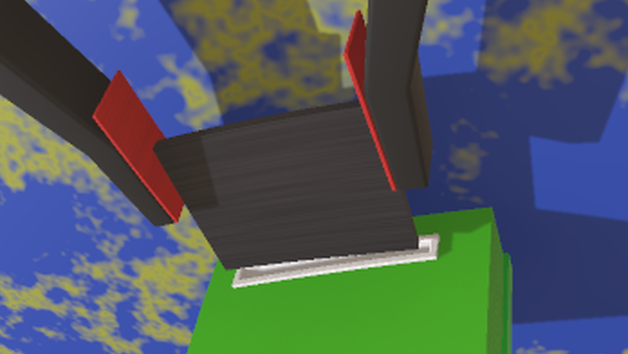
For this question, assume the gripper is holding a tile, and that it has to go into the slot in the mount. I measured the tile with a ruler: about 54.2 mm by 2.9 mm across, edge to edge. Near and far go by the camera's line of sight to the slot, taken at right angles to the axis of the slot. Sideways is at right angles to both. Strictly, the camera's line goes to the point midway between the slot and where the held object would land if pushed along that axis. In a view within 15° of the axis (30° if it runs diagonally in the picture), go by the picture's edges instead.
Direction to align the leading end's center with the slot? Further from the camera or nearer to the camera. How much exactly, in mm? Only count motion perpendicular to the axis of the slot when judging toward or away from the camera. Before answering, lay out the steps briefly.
Leading end at (317, 255), slot at (329, 259)
Gap along the axis ≈ 4.0 mm
Pushed straight in, it lands at (323, 265)
Its miss has a component of 2.6 px nearer to the camera
Scale that way ≈ 2.47 px/mm
Offset = 2.6 / 2.47 = 1.1 mm
Final answer: further, 1.1 mm
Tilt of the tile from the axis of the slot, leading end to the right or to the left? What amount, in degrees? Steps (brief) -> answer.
Leading end at (317, 255)
30 mm back along its center line: (277, 168)
If it were straight, that would be at (271, 170)
The difference has a component of 6.5 px to the right
At about 4.43 px/mm, that's 6.5 / 4.43 = 1.5 mm
Its back end leans asin(1.5 / 30) = 3° that way, so its leading end points to the left
Final answer: left, 3°
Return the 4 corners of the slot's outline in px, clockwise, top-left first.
(242, 268), (430, 240), (428, 251), (239, 278)
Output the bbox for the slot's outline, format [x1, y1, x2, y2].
[239, 240, 430, 278]
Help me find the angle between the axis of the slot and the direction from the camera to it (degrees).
49°
